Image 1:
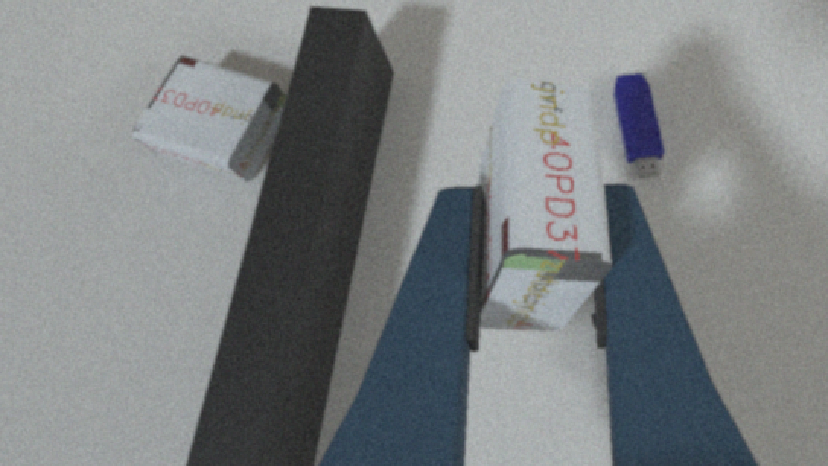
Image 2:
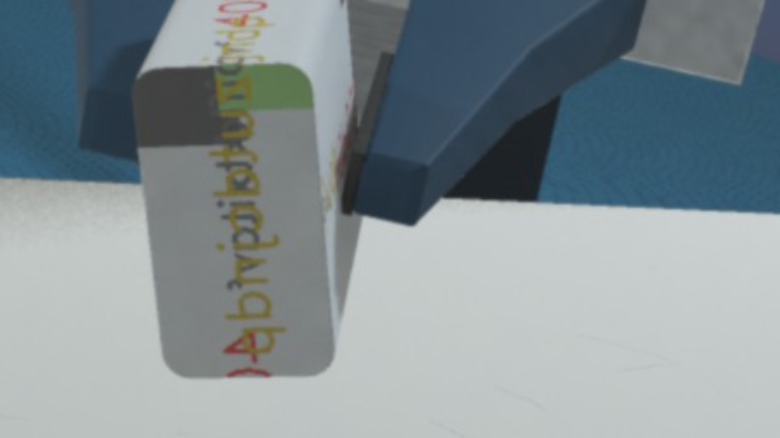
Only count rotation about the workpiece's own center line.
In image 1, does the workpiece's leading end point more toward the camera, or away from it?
Away
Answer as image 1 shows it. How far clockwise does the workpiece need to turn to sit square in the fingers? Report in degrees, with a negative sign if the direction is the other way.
-15
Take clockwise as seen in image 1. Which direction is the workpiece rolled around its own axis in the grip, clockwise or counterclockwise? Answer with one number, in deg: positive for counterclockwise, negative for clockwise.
-15
